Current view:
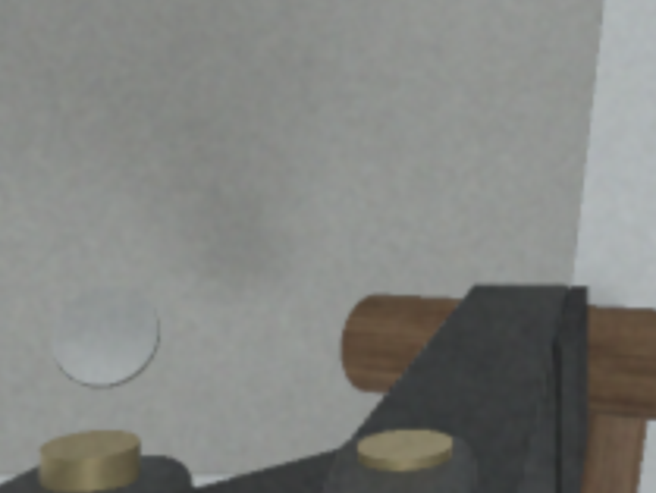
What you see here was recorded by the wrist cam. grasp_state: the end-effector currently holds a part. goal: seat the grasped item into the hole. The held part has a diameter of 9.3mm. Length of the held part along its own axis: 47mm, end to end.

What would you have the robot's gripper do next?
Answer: Tilt the part's rear end 35° left and 3° down in the image, pivoting on its leading end. Move the part 22.9 mm left. Then guide it straight in.
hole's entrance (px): [107, 336]
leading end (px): [373, 342]
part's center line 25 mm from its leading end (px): [591, 359]
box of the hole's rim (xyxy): [52, 285, 160, 388]
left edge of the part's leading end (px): [340, 350]
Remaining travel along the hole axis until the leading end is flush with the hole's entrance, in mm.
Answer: Can't tell exactly when looking along the axis: about 8 to 24 mm. A side view would help.
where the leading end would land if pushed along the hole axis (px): [336, 315]
